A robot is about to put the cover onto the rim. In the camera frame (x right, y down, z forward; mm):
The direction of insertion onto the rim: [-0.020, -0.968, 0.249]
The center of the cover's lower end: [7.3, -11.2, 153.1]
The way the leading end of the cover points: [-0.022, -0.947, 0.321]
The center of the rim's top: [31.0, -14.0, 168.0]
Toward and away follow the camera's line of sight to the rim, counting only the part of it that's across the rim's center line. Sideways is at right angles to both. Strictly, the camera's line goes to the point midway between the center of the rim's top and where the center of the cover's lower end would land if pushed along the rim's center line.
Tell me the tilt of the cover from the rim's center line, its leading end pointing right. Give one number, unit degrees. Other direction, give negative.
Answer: -1
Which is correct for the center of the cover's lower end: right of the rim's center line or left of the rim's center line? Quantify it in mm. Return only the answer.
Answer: 21.8 mm left
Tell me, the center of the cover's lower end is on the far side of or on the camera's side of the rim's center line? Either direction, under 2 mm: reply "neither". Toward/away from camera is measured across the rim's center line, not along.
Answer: camera's side
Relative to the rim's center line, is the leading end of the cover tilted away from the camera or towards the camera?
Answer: away
